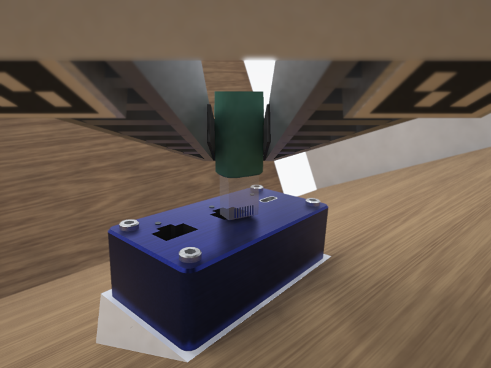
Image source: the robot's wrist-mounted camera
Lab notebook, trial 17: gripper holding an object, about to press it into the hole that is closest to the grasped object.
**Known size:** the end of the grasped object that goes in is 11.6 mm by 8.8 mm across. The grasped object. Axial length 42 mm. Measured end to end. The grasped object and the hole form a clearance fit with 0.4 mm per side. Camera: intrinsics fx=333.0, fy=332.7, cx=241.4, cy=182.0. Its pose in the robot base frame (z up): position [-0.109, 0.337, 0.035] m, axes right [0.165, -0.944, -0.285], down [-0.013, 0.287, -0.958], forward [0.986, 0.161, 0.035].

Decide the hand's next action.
Swing the object's back end 2° right, pivoting on its tip. Roll it 20° counterclockwise, as seen from its back end. Shift the object 4 mm left and 3 mm away from the camera. Then slide it straight in.

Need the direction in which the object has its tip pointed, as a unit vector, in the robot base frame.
[0.25, 0.32, -0.91]

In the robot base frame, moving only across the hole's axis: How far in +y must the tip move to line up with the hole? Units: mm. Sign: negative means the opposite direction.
4

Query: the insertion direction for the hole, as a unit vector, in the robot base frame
[0.23, 0.35, -0.91]

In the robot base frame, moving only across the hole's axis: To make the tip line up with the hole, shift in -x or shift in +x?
+x

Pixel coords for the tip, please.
[239, 214]

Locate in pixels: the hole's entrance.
[228, 213]

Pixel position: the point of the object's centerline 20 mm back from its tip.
[239, 158]

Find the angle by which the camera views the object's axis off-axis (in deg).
69

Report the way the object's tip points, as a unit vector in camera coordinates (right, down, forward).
[0.00, 0.96, 0.26]

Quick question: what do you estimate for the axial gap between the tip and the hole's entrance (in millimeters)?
1

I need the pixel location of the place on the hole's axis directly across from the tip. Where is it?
[228, 211]

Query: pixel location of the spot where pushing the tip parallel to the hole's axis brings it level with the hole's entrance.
[239, 216]

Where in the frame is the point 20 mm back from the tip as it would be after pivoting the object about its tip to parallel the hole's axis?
[241, 158]

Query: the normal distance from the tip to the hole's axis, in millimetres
5
